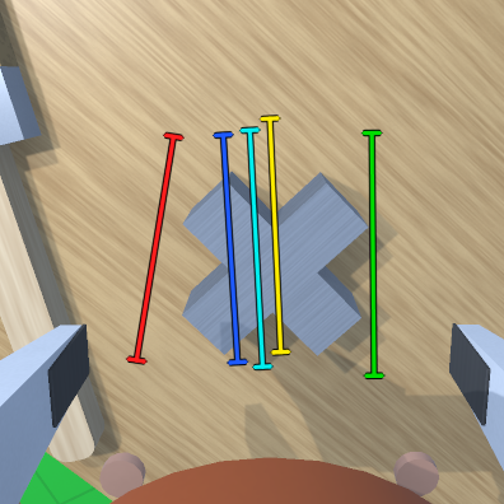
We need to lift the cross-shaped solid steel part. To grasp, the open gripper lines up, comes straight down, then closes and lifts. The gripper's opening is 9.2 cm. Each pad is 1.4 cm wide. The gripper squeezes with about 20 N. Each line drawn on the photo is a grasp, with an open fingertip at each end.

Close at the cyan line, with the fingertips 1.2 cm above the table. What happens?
It's held firmly, and lifts cleanly.
